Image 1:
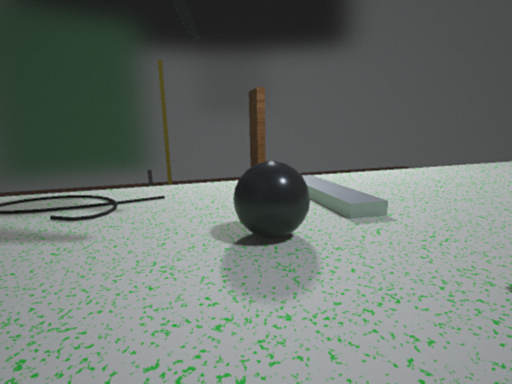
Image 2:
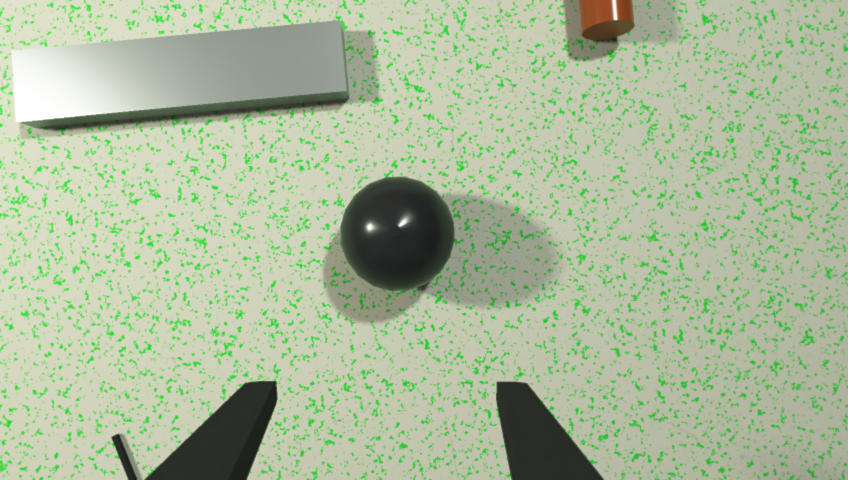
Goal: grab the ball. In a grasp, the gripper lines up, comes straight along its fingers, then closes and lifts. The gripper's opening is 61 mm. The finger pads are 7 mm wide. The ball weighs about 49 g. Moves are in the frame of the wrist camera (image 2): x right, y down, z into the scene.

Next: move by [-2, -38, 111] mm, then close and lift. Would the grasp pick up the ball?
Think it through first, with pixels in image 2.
Open fingertips: [331, 247] and [462, 247]
Their height above the table: 30 mm
Way in: clear.
The fingers overlap it by 22 mm from their tips.
Width at the pads: 51 mm
Once gripped, the pads press on it about 15° from head-on.
Weight: about 49 g
Center of mass: [397, 233]
The pads can hold that.
Answer: Yes
